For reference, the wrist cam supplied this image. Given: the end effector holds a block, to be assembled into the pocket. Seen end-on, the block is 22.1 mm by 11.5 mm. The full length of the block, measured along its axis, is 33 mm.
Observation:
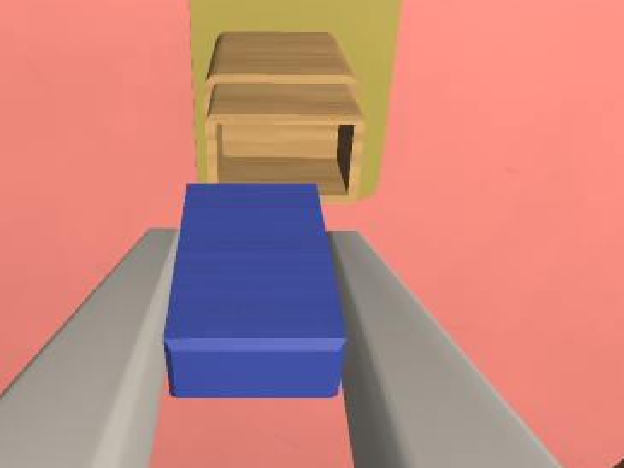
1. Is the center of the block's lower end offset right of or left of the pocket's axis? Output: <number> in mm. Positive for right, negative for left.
-6.4
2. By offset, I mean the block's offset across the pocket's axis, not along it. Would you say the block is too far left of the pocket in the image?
Yes
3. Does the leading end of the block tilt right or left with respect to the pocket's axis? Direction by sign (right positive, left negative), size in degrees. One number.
-1
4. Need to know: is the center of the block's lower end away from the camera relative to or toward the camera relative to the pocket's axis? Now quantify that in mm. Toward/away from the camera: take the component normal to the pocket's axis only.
1.3 mm away
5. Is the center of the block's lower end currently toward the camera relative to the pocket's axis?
No
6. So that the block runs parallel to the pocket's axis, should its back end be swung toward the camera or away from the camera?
Toward
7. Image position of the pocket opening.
(283, 160)
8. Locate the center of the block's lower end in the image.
(251, 206)
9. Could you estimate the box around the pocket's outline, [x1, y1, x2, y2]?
[216, 123, 354, 195]
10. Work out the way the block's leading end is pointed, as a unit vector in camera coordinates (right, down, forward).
[0.00, -0.51, 0.86]
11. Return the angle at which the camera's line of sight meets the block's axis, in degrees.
40
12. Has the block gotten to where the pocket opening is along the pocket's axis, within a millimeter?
No
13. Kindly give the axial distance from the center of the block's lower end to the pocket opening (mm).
13.9
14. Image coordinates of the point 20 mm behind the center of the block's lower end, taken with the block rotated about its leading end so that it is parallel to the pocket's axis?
(250, 283)
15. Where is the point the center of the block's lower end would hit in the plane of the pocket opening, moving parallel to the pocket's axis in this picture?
(252, 167)
